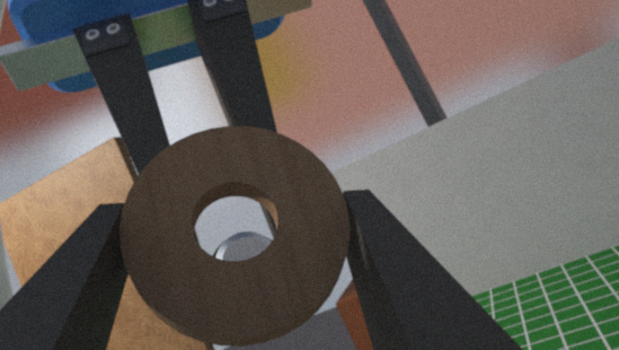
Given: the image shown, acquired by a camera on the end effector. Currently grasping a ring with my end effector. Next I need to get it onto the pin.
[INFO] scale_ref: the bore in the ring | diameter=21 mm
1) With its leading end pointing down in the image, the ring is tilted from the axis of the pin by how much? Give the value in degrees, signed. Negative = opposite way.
12
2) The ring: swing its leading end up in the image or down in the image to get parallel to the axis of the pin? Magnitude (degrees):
up, 12°
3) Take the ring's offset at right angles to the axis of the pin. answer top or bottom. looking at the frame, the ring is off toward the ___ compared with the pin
top
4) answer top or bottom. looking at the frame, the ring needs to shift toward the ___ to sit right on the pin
bottom
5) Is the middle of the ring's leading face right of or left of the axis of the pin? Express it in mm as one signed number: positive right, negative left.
-2.9
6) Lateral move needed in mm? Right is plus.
2.9 mm
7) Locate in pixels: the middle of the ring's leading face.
(235, 233)
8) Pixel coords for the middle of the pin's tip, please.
(247, 262)
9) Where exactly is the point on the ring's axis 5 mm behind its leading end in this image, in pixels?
(234, 224)
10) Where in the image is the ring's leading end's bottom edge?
(234, 346)
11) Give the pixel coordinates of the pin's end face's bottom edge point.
(247, 288)
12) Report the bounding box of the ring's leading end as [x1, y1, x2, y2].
[125, 142, 345, 345]
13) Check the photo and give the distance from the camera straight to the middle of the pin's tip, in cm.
15.5 cm
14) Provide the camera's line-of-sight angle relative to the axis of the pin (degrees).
10°
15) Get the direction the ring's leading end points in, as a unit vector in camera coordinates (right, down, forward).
[0.02, 0.56, 0.83]
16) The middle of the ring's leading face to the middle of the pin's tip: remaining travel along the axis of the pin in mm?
Unclear when looking along the axis: about 6 to 22 mm. A side view would settle it.
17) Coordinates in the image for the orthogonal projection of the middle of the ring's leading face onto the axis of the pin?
(246, 255)
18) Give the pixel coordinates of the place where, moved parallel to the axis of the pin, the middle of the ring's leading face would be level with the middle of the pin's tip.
(236, 241)
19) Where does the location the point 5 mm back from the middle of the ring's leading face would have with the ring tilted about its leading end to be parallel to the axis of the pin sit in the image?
(234, 228)
